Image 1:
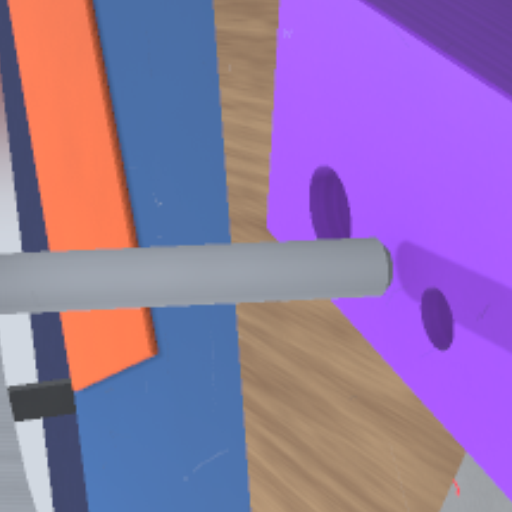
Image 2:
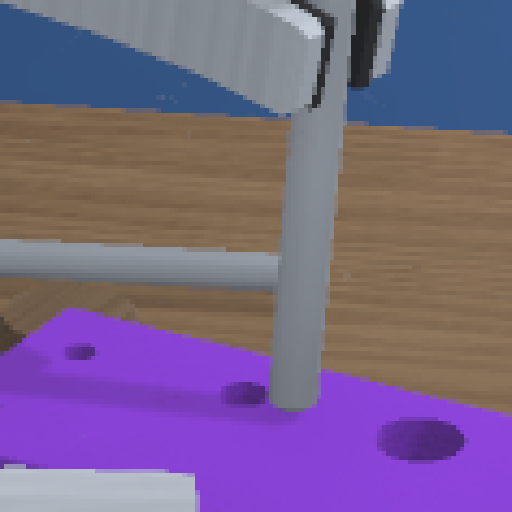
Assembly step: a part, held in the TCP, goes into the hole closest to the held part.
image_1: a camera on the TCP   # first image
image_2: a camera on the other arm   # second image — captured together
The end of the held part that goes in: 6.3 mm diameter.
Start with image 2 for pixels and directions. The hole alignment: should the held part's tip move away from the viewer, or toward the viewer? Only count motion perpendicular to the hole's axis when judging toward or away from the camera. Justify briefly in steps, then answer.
Image 2: tip at [292, 403], hole at [243, 394]
Image 1: tip at [385, 266], hole at [437, 318]
Let g be the gap along the axis, d the offset away from image 2's camera, and s the offset to the right in image 2
s ≈ 6.2 mm
In image 2 it looks -1.2 mm out along the axis: 0.88 g + 0.47 d - 0.01 s = -1.2
In image 1 it looks -6.2 mm across the axis (down is positive): 1.0 d - 0.08 s = -6.2
Solving: g = 1.8 mm, d = -5.7 mm
So: Away
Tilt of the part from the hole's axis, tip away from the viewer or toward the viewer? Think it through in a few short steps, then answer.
Tip at [292, 403]
30 mm back along its center line: [310, 192]
If it were straight, that would be at [290, 184]
The difference has a component of 7.6 px toward the viewer
At about 3.33 px/mm, that's 7.6 / 3.33 = 2.3 mm
Its tail end leans asin(2.3 / 30) = 4° that way, so its tip points away from the viewer
So: Away
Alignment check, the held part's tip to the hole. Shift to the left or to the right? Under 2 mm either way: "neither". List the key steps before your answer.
Tip at [292, 403], hole at [243, 394]
Gap along the axis ≈ 1.8 mm
Pushed straight in, it lands at [292, 415]
Its miss has a component of 48.6 px to the right
Scale that way ≈ 7.84 px/mm
Offset = 48.6 / 7.84 = 6.2 mm
So: Left
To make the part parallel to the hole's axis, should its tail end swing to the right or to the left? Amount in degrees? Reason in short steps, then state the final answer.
Tip at [292, 403]
30 mm back along its center line: [310, 192]
If it were straight, that would be at [290, 184]
The difference has a component of 19.8 px to the right
At about 8.34 px/mm, that's 19.8 / 8.34 = 2.4 mm
Its tail end leans asin(2.4 / 30) = 5° that way, so its tip points to the left
So: 5° left
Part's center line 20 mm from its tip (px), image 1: [205, 274]
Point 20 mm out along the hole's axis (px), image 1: [257, 343]
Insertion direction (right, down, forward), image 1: [0.98, -0.08, 0.20]
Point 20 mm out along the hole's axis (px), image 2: [241, 253]
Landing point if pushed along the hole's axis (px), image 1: [399, 264]
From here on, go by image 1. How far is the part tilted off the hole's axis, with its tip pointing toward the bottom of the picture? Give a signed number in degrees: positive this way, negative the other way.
5
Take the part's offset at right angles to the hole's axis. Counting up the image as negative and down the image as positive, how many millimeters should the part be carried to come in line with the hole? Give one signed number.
+6.1 mm
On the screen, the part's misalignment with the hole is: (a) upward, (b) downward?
(a) upward
